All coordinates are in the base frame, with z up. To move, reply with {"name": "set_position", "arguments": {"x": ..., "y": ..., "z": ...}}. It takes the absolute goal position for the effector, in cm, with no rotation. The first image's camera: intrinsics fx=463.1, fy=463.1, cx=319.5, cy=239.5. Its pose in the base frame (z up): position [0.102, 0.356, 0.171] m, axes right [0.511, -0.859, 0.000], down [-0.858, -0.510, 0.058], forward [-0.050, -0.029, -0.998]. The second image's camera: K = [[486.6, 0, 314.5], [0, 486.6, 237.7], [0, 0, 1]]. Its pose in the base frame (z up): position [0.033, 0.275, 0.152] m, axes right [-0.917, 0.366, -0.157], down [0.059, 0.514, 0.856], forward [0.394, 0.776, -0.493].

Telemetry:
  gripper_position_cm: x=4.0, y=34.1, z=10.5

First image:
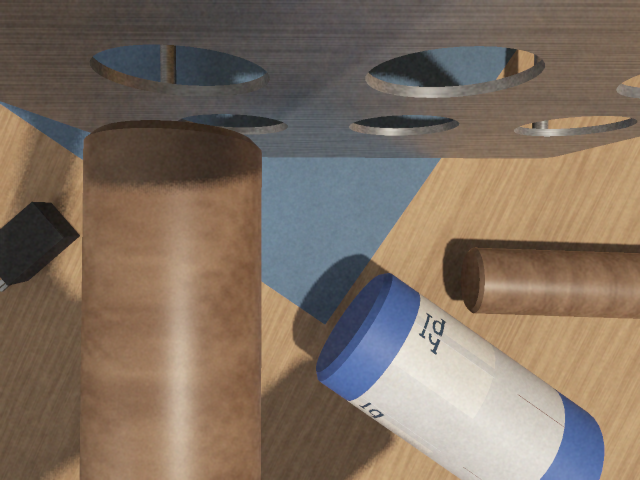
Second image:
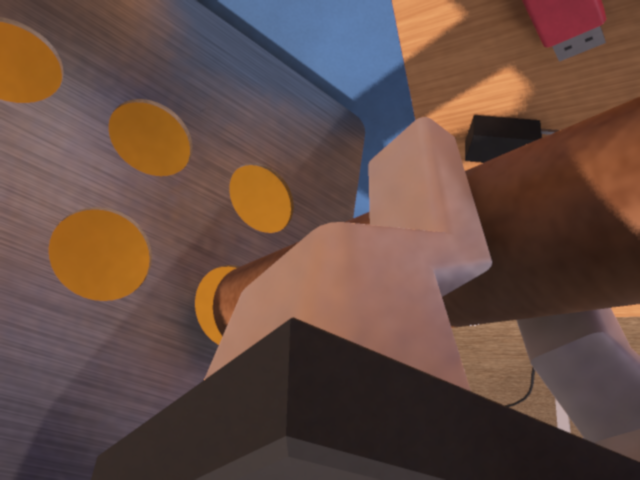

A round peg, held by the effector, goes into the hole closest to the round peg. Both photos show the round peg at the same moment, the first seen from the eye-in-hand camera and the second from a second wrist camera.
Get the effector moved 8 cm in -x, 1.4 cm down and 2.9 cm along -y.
{"name": "set_position", "arguments": {"x": -4.0, "y": 31.2, "z": 9.1}}
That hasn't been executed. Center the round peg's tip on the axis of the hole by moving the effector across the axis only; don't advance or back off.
{"name": "set_position", "arguments": {"x": 4.0, "y": 34.1, "z": 10.2}}
